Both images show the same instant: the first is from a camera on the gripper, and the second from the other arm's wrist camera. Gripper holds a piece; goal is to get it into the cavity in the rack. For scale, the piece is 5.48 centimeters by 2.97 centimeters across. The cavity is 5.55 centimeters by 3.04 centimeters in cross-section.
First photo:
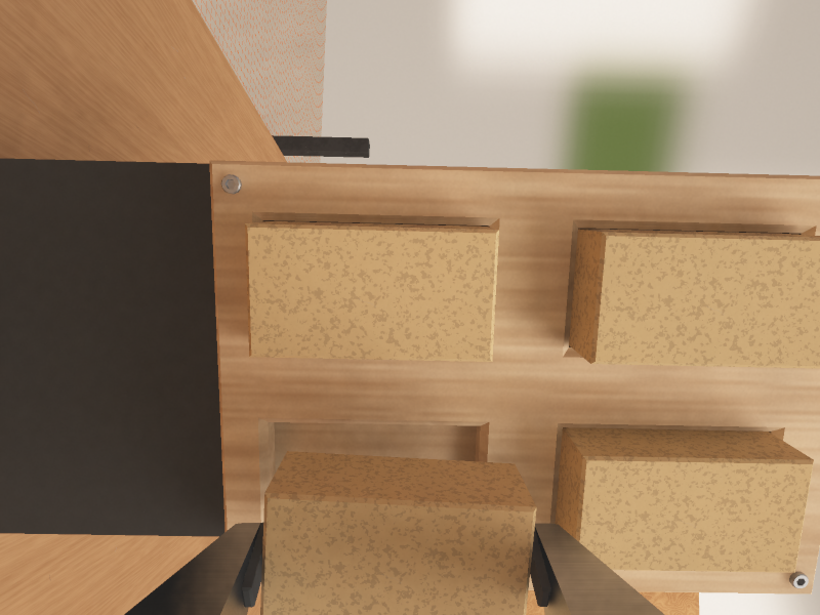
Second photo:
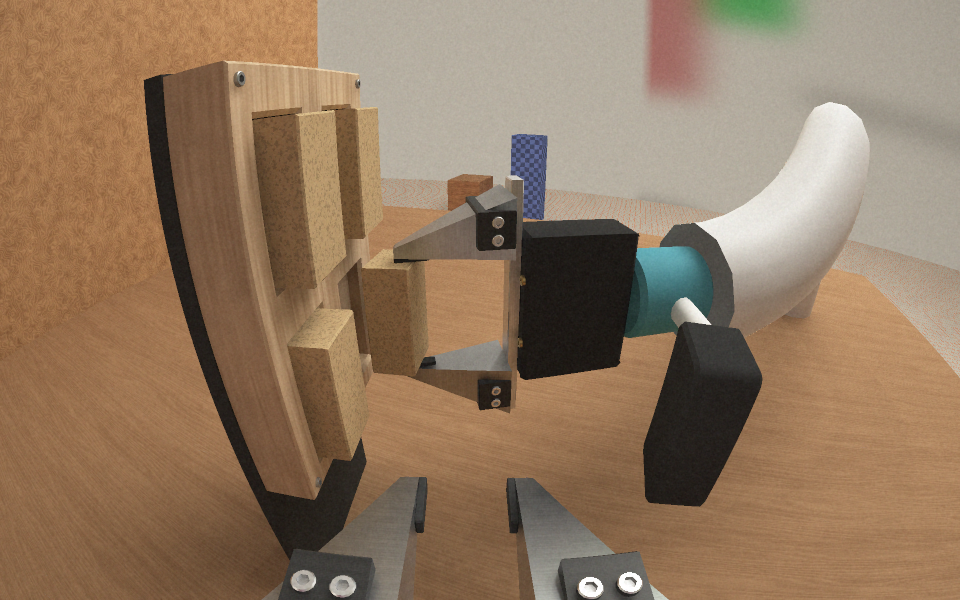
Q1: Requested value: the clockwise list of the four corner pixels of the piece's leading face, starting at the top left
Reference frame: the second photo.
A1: (360, 269), (381, 251), (389, 343), (372, 370)
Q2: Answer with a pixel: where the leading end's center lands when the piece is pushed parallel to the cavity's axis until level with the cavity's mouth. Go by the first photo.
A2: (398, 491)
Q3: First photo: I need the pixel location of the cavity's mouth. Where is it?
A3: (373, 481)
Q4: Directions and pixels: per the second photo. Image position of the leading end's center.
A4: (376, 310)
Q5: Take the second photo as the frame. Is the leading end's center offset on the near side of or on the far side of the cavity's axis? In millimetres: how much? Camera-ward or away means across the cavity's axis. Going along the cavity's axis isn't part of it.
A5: Near side, 1 mm
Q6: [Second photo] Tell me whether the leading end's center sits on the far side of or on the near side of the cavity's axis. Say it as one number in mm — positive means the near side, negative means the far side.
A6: 1
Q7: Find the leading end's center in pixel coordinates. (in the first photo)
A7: (397, 514)
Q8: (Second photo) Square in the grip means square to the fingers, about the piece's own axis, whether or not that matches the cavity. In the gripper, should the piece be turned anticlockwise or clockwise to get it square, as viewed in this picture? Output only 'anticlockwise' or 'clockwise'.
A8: anticlockwise
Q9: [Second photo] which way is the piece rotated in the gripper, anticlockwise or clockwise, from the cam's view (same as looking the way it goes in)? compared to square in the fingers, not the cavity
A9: clockwise
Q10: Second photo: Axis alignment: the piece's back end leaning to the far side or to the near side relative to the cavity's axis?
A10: Near side
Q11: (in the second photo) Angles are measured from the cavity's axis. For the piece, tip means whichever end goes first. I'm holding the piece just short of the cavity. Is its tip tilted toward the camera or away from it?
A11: Away from the camera.
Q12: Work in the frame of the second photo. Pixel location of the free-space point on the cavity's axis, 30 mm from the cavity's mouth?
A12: (414, 326)
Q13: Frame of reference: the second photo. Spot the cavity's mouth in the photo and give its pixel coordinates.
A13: (357, 324)
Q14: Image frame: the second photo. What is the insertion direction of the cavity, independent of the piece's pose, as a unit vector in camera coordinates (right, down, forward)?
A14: [-1.00, -0.04, 0.06]
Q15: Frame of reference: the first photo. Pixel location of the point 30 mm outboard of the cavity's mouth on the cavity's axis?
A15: (363, 555)
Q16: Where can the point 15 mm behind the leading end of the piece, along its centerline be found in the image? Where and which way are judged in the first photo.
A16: (397, 549)
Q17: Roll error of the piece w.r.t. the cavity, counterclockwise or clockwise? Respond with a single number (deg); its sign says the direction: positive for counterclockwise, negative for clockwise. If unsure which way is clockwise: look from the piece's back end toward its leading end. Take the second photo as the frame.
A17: -3
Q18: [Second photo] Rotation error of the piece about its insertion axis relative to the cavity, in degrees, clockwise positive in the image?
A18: +3
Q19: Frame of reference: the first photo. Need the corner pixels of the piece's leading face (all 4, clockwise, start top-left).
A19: (290, 453), (510, 465), (500, 573), (286, 562)
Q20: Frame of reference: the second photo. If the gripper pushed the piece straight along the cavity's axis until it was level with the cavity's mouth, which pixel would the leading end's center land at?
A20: (357, 309)
